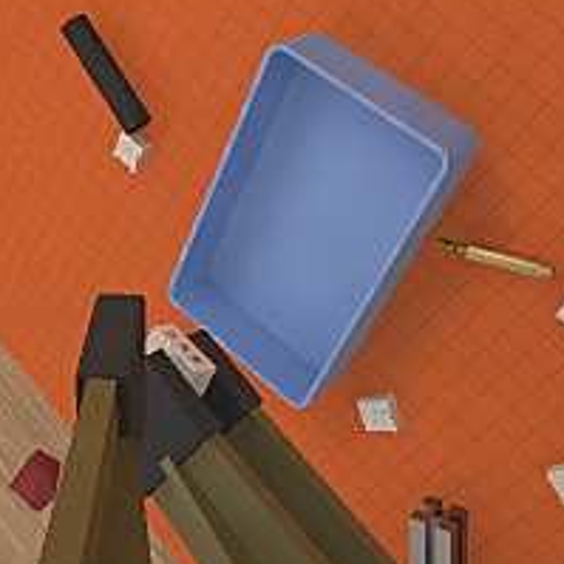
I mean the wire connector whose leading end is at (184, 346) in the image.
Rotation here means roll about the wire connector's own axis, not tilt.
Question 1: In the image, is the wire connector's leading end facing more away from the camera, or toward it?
toward

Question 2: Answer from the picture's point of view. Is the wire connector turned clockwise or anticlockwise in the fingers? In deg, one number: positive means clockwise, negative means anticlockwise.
+8
